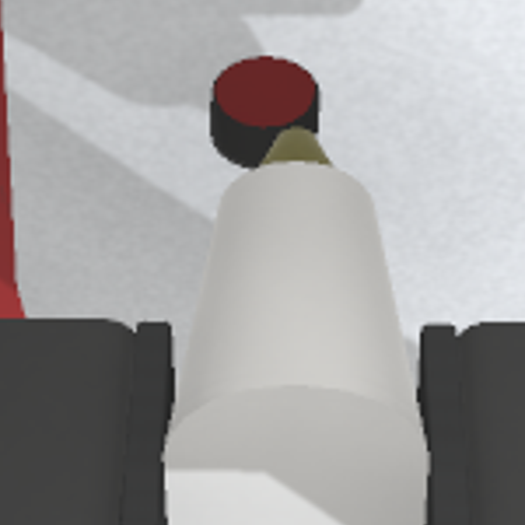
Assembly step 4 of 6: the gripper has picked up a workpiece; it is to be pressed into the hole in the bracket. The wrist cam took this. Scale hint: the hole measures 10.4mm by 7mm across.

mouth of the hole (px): [264, 114]
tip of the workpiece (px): [296, 151]
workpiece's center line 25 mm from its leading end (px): [295, 459]
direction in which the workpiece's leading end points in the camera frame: [0.02, -0.61, 0.79]
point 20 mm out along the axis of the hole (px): [259, 346]
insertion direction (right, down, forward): [0.02, -0.61, 0.79]
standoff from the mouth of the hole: 2.2 mm
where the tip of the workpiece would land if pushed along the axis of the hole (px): [296, 128]
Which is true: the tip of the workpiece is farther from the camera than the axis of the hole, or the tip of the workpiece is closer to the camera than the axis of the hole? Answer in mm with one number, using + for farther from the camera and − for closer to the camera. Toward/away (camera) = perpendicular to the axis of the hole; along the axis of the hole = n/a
1.2
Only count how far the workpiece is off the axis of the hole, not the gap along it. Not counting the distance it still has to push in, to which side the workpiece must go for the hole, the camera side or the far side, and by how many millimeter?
To the camera side, 1.2 mm.
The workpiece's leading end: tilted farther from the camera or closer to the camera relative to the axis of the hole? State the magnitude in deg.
0 deg
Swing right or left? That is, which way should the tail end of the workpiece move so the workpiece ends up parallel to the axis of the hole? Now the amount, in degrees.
0 deg
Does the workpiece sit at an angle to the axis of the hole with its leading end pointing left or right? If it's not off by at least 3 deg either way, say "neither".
neither
